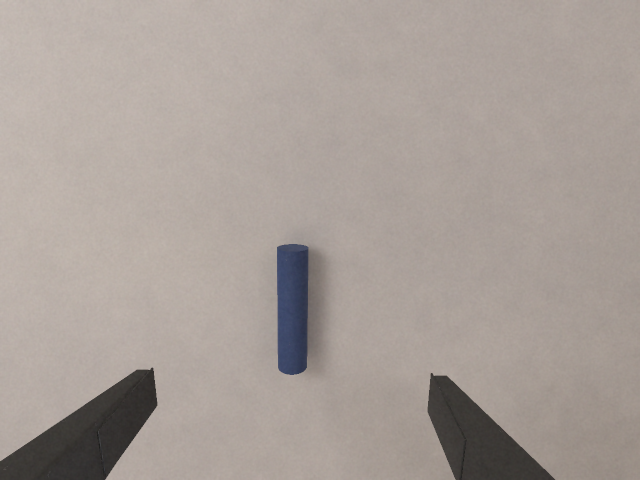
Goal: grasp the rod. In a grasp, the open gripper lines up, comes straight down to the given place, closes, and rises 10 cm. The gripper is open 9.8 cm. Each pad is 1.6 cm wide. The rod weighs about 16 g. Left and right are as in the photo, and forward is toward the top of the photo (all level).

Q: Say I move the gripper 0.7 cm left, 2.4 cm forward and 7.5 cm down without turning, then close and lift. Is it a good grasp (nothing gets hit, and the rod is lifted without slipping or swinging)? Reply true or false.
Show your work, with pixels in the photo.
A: Open fingertips: (206, 262) and (379, 265)
Their height above the table: 0.7 cm
Way in: clear.
The fingers overlap it by 1.1 cm from their tips.
Width at the pads: 1.7 cm
Once gripped, the pads press on it head-on.
Weight: about 16 g
Center of mass: (292, 309), 2.7 cm horizontally from the middle of where it's gripped
The pads can hold that.
Answer: true
